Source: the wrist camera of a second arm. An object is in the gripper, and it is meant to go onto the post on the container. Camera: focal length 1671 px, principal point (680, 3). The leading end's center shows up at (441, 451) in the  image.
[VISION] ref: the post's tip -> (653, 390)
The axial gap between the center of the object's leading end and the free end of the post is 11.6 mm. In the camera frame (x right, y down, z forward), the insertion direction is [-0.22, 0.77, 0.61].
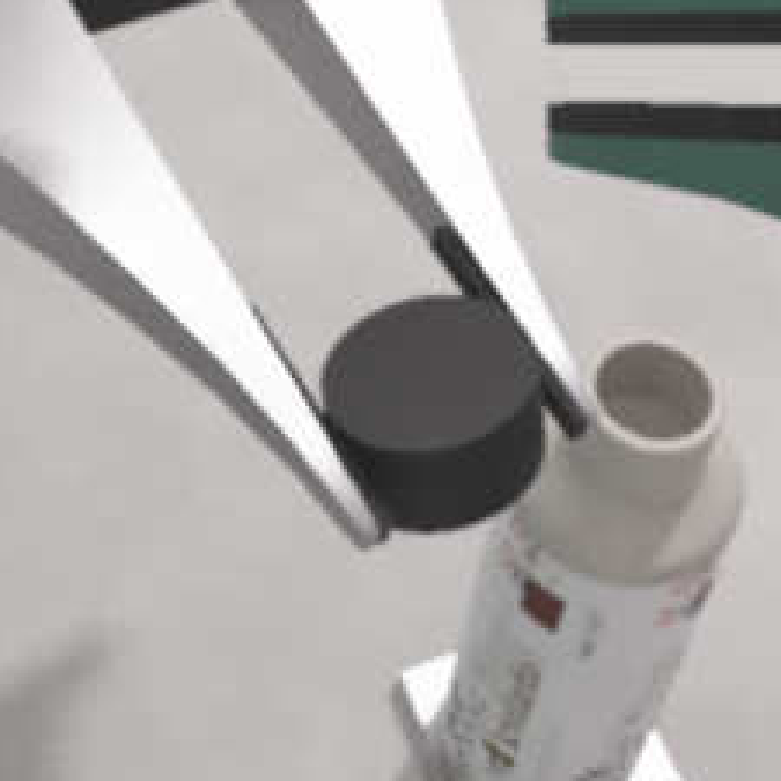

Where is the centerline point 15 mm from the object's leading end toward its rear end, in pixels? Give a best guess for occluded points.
(430, 369)

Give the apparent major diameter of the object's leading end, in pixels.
213 px

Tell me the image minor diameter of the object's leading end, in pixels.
156 px

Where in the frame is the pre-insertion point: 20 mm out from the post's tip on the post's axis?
(682, 303)

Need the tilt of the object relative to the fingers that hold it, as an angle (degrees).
71°

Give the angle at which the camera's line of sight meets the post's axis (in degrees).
40°

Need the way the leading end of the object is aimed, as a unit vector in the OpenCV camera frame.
[0.02, 0.84, 0.54]

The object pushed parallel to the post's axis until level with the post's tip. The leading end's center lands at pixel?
(430, 502)

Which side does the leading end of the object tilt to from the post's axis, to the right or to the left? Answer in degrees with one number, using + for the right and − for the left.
14

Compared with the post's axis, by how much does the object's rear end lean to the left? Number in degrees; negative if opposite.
14

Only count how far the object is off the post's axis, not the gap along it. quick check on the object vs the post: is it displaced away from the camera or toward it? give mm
toward the camera, 29.3 mm

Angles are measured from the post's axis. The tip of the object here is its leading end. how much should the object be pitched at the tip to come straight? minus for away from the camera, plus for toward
-4°

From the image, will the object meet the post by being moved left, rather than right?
No
